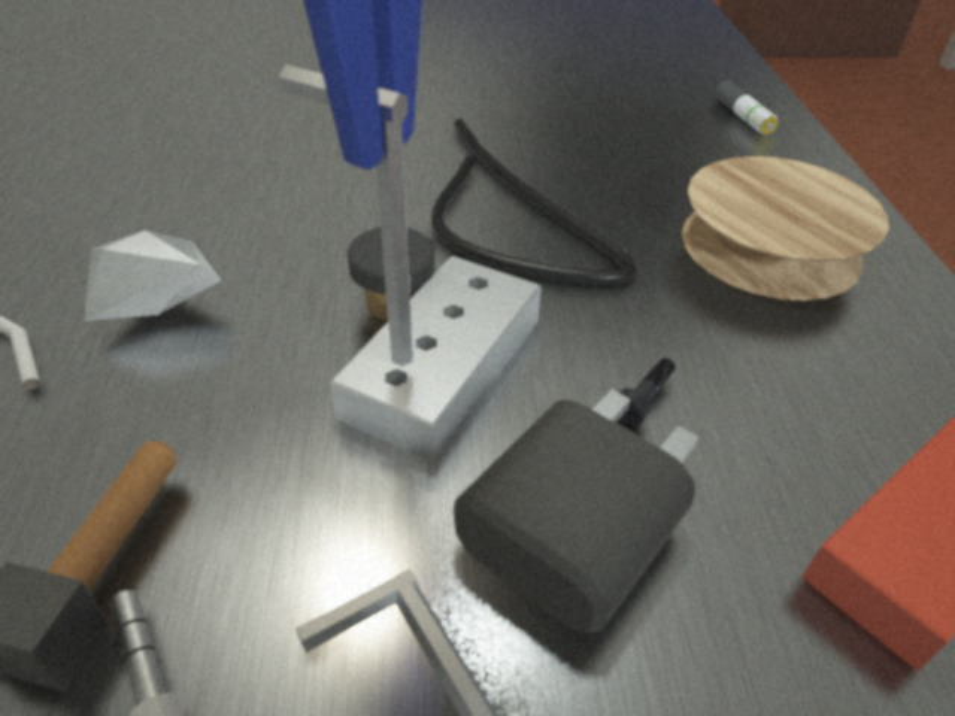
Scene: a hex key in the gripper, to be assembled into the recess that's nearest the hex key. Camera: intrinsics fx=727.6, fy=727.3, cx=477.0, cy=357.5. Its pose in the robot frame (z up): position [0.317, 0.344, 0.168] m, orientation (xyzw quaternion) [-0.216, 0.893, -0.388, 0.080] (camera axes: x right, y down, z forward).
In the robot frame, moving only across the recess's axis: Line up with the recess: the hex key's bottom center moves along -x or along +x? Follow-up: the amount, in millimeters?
1.6 mm +x
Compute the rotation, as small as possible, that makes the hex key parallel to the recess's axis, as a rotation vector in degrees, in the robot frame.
[0, 0, 0]
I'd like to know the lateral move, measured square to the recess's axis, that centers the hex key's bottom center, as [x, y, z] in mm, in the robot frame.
[1.6, 1.5, 0.0]
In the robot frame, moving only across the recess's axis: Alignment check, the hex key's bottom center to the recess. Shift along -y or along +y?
+y
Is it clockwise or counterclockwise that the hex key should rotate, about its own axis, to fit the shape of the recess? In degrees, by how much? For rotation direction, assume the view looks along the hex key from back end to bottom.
0°
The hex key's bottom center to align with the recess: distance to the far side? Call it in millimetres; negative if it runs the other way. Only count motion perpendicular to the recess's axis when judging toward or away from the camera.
-0.4
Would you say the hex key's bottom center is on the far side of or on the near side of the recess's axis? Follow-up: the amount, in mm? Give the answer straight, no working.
0.4 mm to the far side
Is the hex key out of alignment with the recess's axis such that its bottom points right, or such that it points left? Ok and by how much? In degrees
0°
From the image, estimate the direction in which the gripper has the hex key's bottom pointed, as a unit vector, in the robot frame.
[0.00, 0.00, -1.00]
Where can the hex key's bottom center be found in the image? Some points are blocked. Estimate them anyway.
[402, 359]
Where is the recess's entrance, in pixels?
[396, 377]
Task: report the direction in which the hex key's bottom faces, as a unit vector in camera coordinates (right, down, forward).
[-0.02, 0.73, 0.69]
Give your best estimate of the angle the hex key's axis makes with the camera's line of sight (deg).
47
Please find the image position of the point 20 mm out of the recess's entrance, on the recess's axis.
[392, 325]
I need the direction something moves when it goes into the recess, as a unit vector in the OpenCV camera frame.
[-0.02, 0.73, 0.69]
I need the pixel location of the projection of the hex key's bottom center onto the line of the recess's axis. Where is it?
[394, 360]
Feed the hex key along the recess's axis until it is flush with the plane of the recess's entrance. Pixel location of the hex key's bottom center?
[403, 376]
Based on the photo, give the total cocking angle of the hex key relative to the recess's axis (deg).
0
